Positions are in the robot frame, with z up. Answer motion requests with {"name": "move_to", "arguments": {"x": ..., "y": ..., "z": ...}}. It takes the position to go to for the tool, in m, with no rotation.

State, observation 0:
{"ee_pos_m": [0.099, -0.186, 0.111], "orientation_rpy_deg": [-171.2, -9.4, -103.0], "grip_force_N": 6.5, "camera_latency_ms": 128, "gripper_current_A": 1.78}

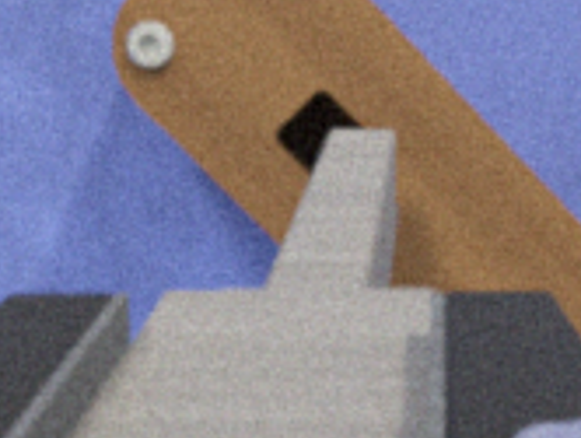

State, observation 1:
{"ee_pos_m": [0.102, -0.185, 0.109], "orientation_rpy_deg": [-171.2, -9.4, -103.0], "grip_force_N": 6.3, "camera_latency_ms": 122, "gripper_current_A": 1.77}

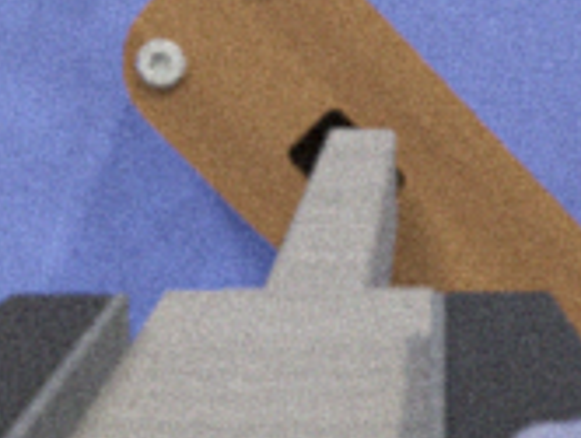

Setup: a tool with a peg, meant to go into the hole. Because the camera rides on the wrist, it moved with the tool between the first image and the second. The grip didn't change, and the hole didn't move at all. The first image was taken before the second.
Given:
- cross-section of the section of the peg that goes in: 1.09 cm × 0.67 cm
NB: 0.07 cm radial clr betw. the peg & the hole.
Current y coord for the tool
-0.185 m
